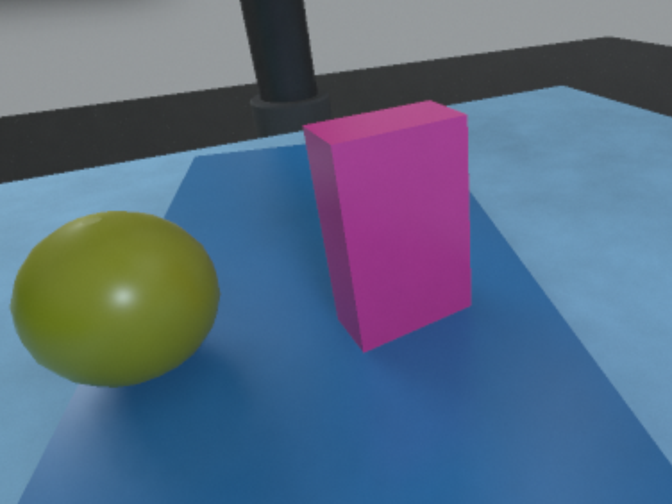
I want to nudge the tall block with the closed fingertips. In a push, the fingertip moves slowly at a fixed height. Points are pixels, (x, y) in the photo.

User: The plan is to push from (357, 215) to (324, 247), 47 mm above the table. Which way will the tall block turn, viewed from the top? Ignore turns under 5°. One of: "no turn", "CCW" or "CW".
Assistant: CCW
